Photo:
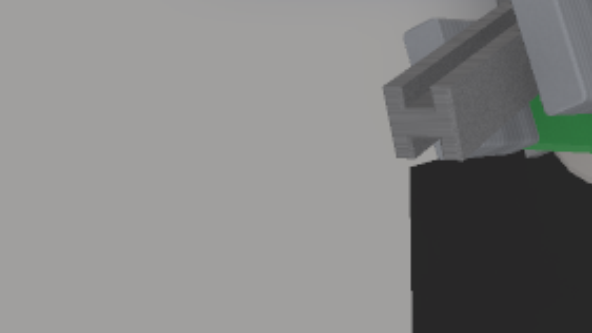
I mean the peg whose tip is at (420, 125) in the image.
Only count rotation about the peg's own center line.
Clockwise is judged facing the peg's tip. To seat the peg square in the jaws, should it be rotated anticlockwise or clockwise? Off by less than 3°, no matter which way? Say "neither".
anticlockwise
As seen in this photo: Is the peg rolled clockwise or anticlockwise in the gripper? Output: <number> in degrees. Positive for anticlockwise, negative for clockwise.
-22
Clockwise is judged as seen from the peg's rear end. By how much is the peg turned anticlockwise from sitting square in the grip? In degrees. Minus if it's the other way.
22
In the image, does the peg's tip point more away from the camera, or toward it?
toward
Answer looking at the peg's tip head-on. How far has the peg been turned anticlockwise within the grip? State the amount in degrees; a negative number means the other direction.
-22
